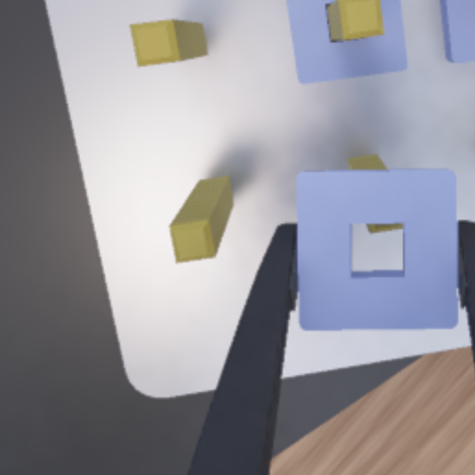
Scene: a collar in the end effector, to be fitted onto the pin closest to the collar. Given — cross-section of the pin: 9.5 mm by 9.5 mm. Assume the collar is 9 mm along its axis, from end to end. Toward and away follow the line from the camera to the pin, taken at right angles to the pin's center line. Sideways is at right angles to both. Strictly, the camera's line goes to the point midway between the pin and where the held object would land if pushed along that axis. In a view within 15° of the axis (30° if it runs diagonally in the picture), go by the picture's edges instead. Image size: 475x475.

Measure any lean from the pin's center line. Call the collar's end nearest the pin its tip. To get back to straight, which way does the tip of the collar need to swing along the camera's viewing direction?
Toward the camera

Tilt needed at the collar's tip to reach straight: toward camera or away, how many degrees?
Toward, 12°

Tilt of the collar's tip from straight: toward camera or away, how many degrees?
Away, 12°

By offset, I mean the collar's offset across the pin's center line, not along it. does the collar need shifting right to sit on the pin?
yes

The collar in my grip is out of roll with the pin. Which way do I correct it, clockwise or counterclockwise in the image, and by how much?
Counterclockwise, by 7°.

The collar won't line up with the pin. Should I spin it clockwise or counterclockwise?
Spin it 7° counterclockwise.

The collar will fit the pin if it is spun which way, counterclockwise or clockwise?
counterclockwise

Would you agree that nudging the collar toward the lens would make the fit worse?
No

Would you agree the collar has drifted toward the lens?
No

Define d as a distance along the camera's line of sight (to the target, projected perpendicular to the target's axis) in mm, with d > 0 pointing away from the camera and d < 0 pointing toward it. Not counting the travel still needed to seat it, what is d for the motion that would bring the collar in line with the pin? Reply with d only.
-1.3
